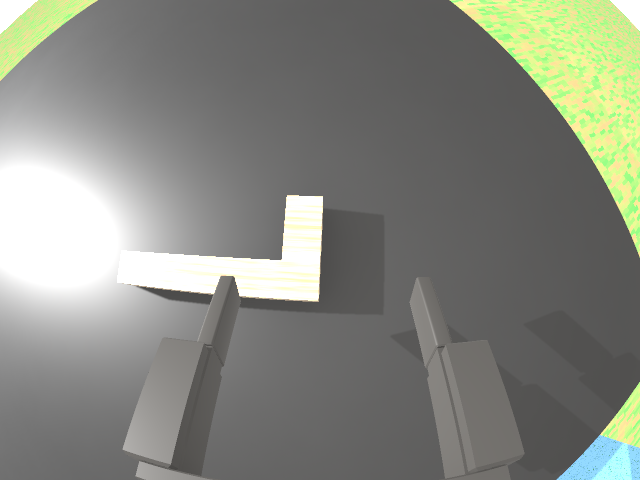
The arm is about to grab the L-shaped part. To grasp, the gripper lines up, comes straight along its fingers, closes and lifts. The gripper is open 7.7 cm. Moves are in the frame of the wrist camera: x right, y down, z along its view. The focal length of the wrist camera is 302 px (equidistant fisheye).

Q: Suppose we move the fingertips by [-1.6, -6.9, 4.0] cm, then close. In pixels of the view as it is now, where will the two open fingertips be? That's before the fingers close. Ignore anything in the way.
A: [230, 159] and [362, 157]

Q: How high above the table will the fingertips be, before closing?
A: 2.6 cm

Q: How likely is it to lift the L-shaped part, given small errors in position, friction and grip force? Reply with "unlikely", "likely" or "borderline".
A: unlikely
